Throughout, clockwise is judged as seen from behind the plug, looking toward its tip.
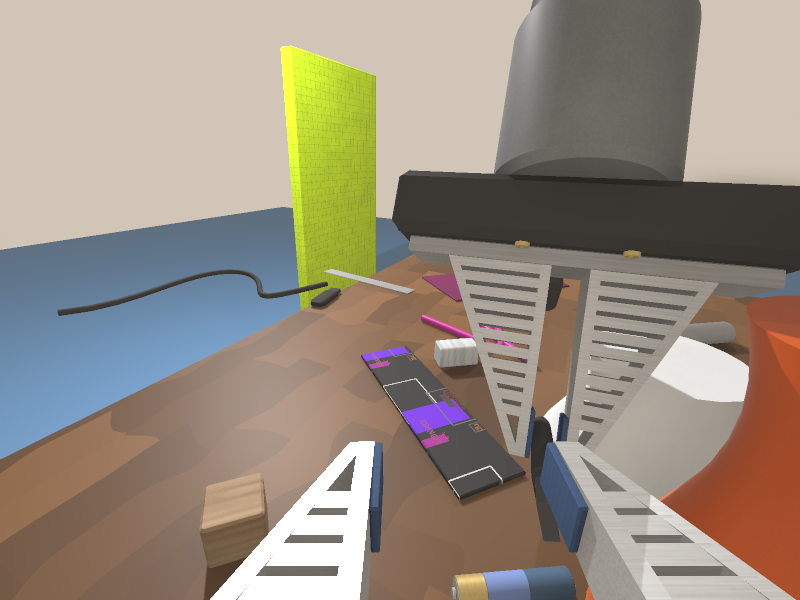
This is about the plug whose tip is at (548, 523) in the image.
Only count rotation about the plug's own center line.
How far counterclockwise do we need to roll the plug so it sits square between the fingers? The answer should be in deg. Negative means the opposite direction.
+18
